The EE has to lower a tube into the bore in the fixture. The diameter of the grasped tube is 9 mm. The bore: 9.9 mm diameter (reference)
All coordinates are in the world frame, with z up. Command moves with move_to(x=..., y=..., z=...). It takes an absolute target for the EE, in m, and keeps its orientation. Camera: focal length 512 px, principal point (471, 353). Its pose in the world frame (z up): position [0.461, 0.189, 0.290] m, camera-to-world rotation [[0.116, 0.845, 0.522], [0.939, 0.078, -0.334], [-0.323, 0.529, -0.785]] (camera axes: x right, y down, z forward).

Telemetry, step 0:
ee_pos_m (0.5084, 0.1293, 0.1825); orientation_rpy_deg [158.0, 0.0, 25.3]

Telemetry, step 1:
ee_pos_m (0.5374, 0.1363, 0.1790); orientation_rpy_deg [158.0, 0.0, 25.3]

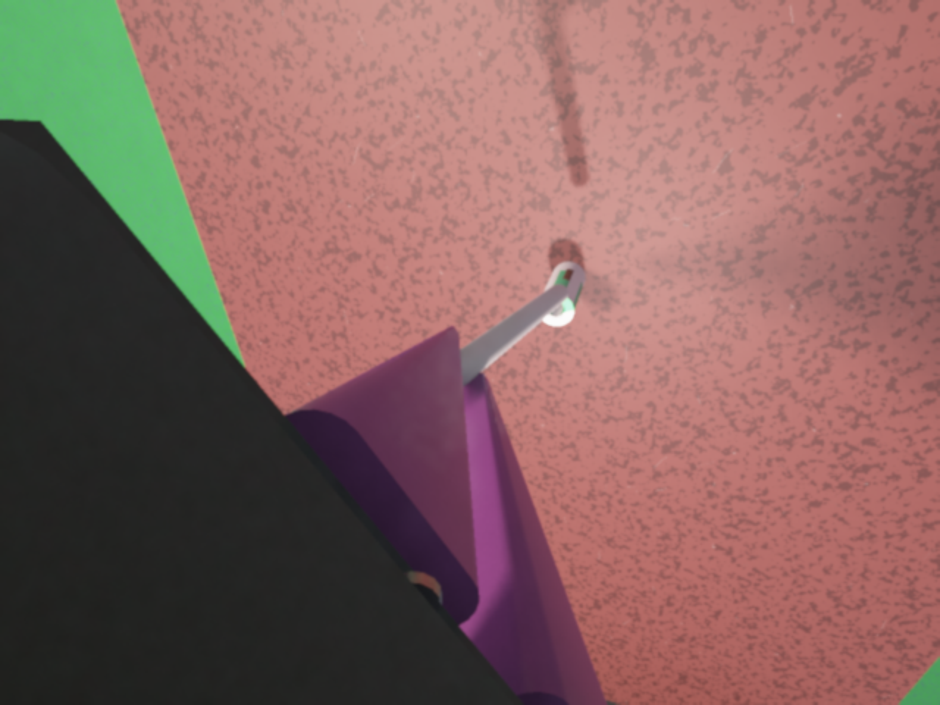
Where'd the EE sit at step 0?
(0.5084, 0.1293, 0.1825)
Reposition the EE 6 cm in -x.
move_to(x=0.4774, y=0.1363, z=0.1790)
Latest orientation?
[158.0, 0.0, 25.3]
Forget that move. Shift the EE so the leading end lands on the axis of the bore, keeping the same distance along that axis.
move_to(x=0.5654, y=0.1266, z=0.1790)
